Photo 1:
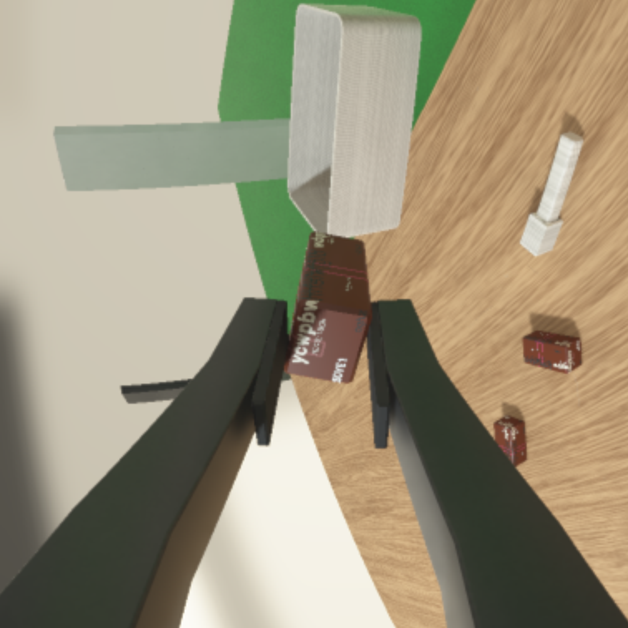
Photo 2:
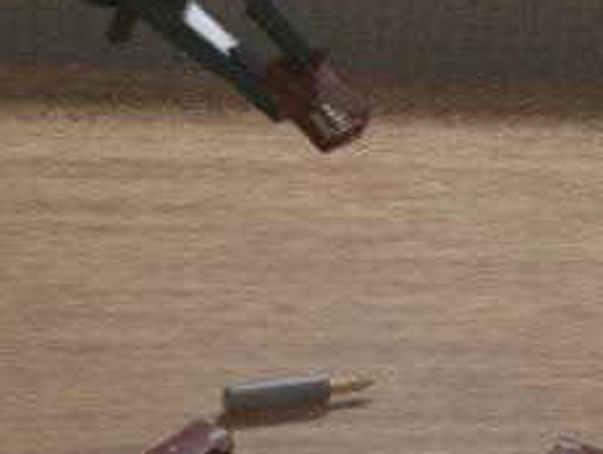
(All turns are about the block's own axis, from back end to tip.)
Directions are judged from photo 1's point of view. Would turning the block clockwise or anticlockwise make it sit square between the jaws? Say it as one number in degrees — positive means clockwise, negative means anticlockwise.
-12
